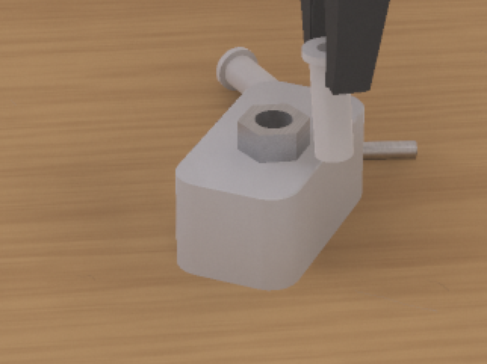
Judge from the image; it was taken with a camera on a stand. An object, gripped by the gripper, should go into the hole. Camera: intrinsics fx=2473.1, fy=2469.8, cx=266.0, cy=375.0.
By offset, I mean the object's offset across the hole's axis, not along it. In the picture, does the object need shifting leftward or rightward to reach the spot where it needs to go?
It needs shifting leftward.
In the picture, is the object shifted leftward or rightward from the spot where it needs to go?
It's shifted rightward.
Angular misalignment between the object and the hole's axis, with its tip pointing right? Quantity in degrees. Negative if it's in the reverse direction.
4
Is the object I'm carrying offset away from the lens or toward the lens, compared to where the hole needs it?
It's offset toward the lens.
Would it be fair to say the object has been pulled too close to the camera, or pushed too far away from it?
pulled
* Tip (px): (334, 153)
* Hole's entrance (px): (273, 119)
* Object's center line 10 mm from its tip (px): (332, 116)
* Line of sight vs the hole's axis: 62°
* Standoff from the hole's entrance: 6 mm
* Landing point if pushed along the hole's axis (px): (333, 177)
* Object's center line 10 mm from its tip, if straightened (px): (335, 116)
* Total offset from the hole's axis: 33 mm
